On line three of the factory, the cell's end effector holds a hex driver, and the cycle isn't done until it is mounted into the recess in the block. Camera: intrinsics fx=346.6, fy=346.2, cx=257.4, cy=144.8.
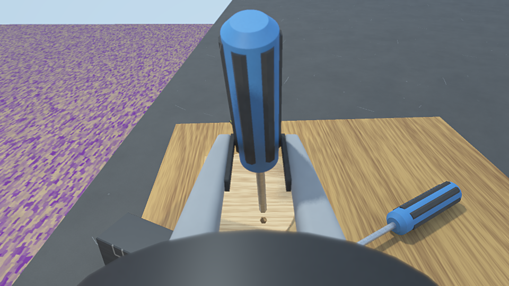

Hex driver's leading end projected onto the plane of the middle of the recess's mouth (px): (263, 220)
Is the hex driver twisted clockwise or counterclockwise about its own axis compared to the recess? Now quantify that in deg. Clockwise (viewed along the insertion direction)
Hard to tell from this view: somewhere between 27 degrees clockwise and 9 degrees counterclockwise. A closer look or another angle would help.
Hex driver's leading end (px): (263, 210)
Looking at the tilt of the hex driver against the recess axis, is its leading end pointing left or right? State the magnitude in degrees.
Right, 1 degree
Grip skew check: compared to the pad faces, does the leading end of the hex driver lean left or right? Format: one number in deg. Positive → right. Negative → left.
3
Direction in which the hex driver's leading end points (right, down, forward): [0.04, 0.60, 0.80]
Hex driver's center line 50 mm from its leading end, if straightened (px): (262, 189)
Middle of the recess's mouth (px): (263, 220)
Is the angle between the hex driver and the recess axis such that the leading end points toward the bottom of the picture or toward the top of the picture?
Down
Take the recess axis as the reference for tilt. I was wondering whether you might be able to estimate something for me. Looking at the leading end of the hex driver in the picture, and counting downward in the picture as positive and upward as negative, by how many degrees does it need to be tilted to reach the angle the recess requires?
-16°
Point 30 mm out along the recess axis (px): (263, 212)
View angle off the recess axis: 8 degrees
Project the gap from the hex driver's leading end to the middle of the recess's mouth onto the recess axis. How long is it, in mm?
Unclear when looking along the axis: probably 32 to 56 mm. A look from the side would settle it.
